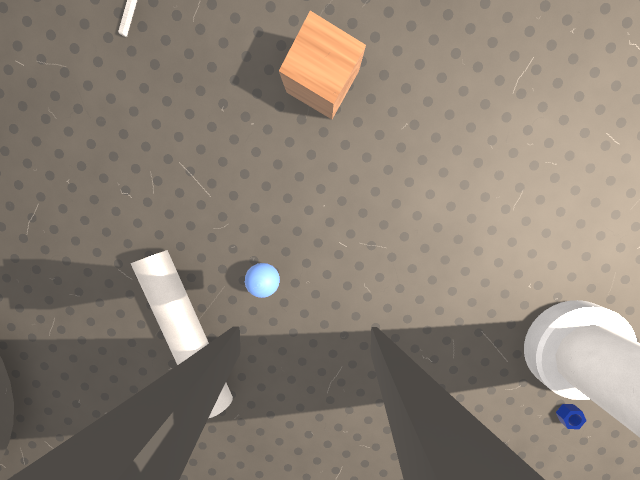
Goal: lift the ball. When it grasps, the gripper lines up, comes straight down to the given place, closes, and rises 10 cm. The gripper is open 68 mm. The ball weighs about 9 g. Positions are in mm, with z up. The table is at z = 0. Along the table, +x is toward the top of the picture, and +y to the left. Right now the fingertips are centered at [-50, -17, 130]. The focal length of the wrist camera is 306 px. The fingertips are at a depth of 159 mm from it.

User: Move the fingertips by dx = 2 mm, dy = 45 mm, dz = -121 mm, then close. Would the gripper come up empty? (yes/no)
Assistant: no
